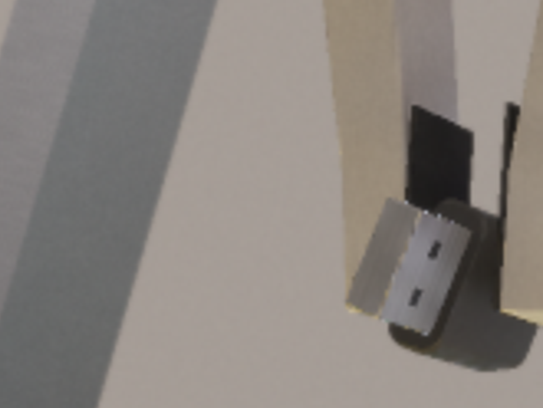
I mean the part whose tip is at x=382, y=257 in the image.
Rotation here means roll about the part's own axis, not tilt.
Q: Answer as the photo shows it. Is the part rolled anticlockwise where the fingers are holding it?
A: no
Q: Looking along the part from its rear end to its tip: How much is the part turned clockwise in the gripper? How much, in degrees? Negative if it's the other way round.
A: -21
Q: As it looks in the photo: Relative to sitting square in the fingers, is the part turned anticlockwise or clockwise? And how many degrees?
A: clockwise, 21°
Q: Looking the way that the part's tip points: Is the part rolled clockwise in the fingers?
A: no
